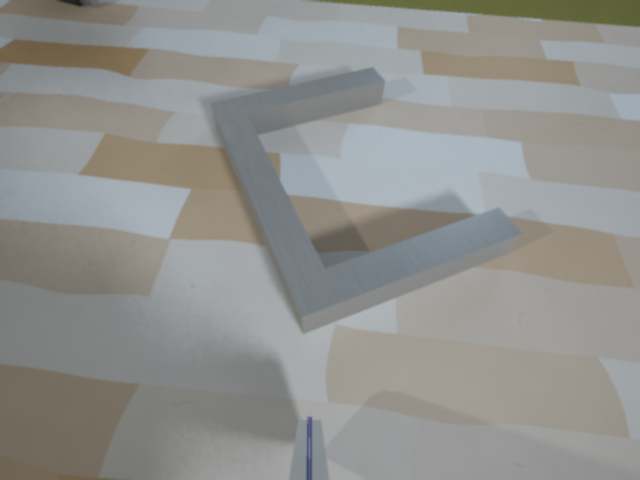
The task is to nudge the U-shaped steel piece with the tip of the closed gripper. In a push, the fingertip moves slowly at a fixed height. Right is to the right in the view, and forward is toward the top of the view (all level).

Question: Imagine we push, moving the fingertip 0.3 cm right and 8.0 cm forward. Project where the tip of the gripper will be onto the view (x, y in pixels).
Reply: (318, 229)

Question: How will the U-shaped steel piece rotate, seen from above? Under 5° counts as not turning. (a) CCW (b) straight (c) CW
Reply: b
